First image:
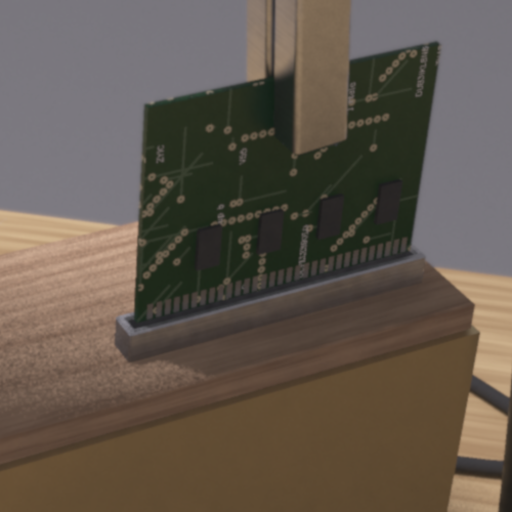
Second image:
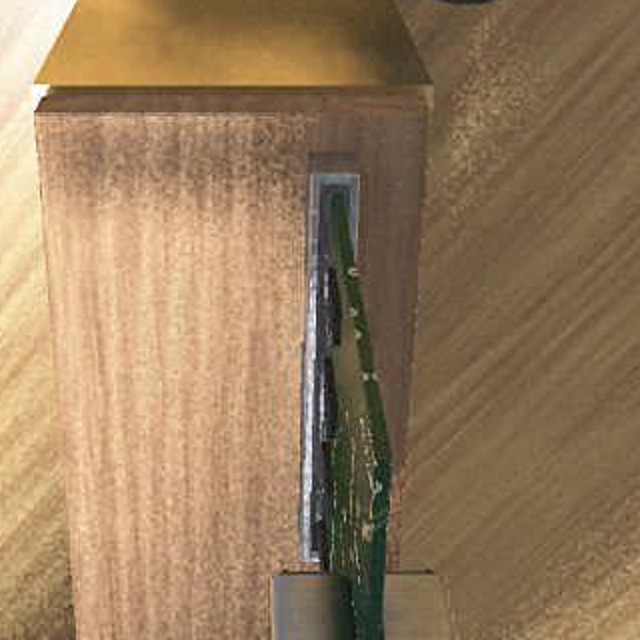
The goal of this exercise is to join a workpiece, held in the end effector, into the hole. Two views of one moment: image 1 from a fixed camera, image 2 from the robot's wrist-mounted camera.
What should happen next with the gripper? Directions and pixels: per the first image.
It's lined up and straight, so push it straight in.
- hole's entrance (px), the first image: (275, 284)
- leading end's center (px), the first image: (276, 284)
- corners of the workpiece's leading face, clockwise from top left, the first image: (138, 318), (401, 248), (405, 252), (142, 322)
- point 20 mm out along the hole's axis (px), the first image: (283, 202)
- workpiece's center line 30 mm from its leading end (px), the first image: (289, 158)
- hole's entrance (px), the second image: (327, 385)
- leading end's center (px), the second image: (328, 385)
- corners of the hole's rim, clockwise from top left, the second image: (323, 187), (346, 187), (331, 554), (312, 554)
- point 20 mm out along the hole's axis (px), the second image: (340, 490)
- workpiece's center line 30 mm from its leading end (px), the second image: (349, 556)
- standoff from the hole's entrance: 0.2 mm
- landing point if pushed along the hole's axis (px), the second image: (328, 385)
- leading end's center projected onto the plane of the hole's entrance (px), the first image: (276, 284)

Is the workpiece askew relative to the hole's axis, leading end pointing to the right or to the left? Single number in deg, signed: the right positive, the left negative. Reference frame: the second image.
0
